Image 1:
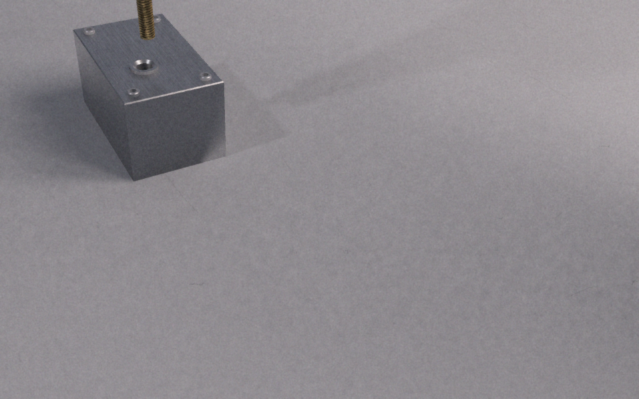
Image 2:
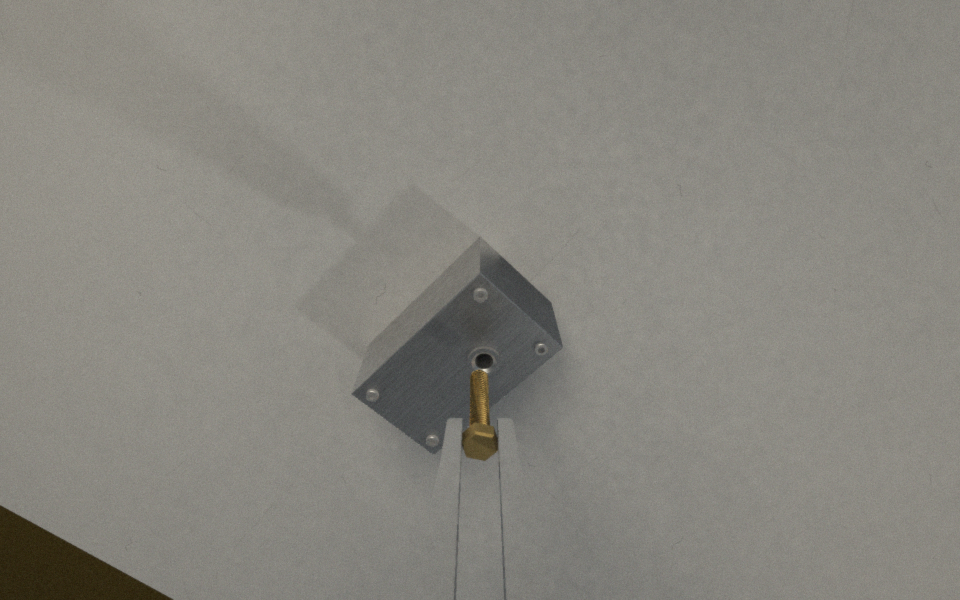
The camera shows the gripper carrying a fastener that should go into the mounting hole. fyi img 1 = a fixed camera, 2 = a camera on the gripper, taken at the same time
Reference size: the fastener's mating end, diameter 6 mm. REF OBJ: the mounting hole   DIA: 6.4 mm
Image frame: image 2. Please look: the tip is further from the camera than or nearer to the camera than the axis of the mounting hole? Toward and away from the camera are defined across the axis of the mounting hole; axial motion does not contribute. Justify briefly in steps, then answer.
Image 2: tip at (479, 376), mounting hole at (483, 362)
Image 1: tip at (147, 36), mounting hole at (143, 64)
Let g be the gap along the axis, d the offset away from image 2's camera, and s the offset to the right in image 2
s ≈ -1.7 mm
In image 2 it looks 4.5 mm out along the axis: 0.53 g + 0.85 d + 0.01 s = 4.5
In image 1 it looks 10.5 mm out along the axis: 0.88 g + 0.23 d - 0.42 s = 10.5
Solving: g = 11.6 mm, d = -1.9 mm
Answer: nearer
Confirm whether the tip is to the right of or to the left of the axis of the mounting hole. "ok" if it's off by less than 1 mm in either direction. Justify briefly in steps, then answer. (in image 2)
Tip at (479, 376), mounting hole at (483, 362)
Gap along the axis ≈ 11.7 mm
Pushed straight in, it lands at (479, 358)
Its miss has a component of 4.8 px to the left
Scale that way ≈ 2.88 px/mm
Offset = 4.8 / 2.88 = 1.7 mm
Answer: left
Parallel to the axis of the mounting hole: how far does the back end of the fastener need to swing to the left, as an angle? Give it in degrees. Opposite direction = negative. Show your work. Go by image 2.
Tip at (479, 376)
30 mm back along its center line: (479, 436)
If it were straight, that would be at (478, 436)
The difference has a component of 1.0 px to the right
At about 3.58 px/mm, that's 1.0 / 3.58 = 0.3 mm
Its back end leans asin(0.3 / 30) = 1° that way, so its tip points to the left
Answer: +1
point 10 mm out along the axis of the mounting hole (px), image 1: (141, 41)
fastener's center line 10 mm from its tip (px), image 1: (145, 13)
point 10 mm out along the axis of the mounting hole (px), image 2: (484, 378)
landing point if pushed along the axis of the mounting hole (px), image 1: (150, 63)
